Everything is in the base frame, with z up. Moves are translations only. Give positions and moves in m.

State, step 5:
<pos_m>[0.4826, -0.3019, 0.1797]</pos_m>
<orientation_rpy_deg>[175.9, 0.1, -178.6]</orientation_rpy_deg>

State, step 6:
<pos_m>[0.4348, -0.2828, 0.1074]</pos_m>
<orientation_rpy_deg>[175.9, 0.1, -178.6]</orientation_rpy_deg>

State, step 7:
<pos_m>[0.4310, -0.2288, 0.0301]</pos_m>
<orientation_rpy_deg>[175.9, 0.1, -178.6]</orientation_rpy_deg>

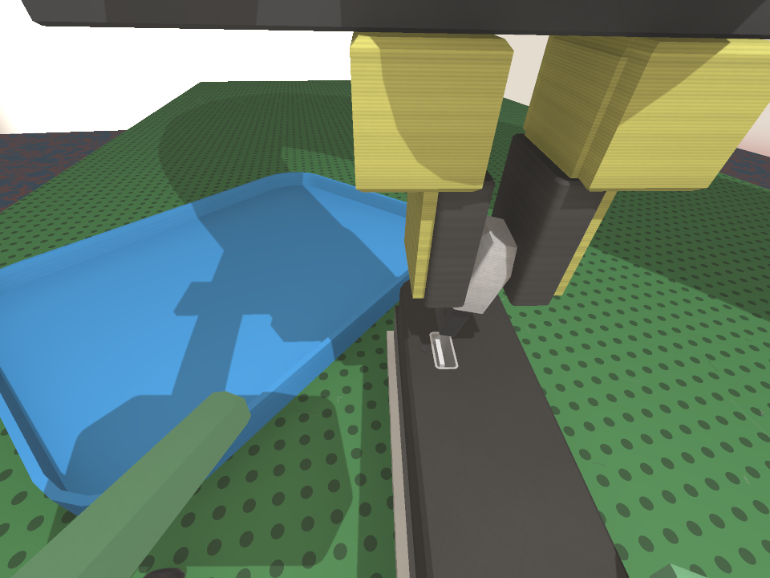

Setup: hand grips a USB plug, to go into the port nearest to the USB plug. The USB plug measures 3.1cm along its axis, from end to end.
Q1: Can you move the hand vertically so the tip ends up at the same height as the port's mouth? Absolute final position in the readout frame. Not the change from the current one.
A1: [0.4310, -0.2288, 0.0205]

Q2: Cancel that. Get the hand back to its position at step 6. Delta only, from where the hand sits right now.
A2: [0.0038, -0.0540, 0.0773]
